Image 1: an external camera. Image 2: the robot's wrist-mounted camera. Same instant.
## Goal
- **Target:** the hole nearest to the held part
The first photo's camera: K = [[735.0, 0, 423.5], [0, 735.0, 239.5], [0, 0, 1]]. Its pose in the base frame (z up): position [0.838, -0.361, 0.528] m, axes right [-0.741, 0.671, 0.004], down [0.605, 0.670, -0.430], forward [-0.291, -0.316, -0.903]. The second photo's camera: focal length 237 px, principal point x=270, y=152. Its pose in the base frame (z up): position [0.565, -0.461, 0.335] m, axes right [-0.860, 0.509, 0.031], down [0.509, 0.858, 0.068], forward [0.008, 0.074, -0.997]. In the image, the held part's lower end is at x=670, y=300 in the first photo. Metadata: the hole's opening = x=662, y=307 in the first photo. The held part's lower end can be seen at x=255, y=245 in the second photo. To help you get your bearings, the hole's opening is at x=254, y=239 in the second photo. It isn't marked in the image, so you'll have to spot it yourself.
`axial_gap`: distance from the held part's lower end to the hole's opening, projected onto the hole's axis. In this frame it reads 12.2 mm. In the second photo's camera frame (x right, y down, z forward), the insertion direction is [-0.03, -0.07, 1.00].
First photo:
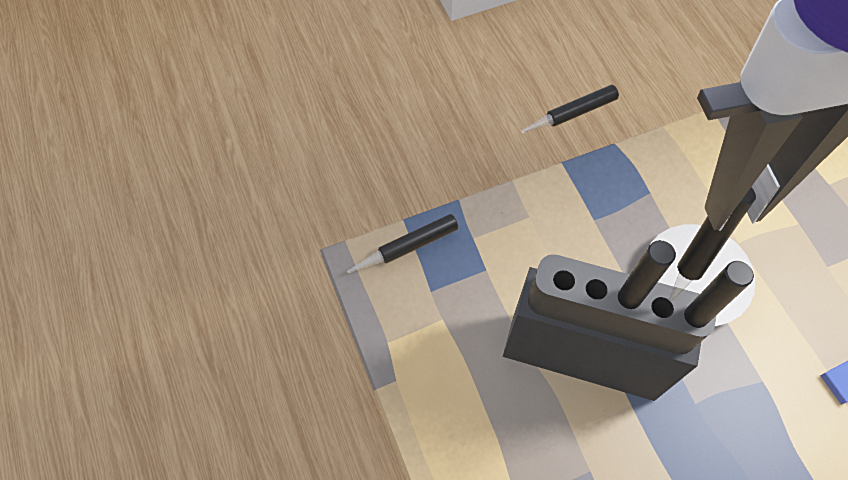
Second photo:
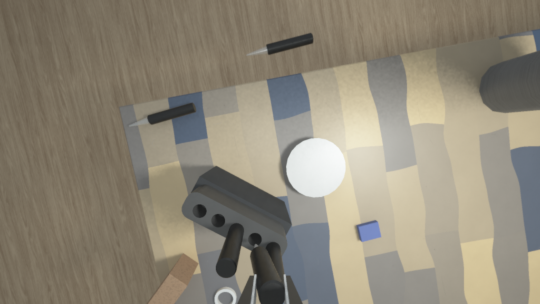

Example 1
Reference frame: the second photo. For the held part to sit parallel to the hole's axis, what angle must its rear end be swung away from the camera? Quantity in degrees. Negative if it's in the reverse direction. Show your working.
Leading end at x=255, y=245
50 mm back along its center line: x=261, y=263
If it were straight, that would be at x=253, y=276
The difference has a component of 12.5 px towards the camera
At about 1.32 px/mm, that's 12.5 / 1.32 = 9.5 mm
Its rear end leans asin(9.5 / 50) = 11° that way, so its leading end points away from the camera
Final answer: 11
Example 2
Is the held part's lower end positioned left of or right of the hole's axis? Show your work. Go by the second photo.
Leading end at x=255, y=245, hole at x=254, y=239
Gap along the axis ≈ 12.2 mm
Pushed straight in, it lands at x=256, y=239
Its miss has a component of 1.1 px right
Scale that way ≈ 1.01 px/mm
Offset = 1.1 / 1.01 = 1.1 mm
Final answer: right
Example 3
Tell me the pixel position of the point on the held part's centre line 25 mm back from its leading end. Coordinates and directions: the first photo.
x=685, y=276
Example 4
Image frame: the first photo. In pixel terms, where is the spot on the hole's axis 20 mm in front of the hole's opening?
x=672, y=295
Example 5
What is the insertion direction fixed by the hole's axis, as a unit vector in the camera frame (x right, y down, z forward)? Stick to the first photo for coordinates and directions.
[0.00, 0.43, 0.90]
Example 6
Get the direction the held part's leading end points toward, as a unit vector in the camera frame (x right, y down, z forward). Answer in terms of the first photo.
[-0.08, 0.60, 0.79]
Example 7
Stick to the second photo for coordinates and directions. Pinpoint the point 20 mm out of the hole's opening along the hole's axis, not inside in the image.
x=254, y=249
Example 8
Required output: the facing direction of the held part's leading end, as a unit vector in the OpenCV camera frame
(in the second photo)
[-0.15, 0.11, 0.98]
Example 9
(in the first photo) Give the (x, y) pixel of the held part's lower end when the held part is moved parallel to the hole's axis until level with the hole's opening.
x=664, y=307
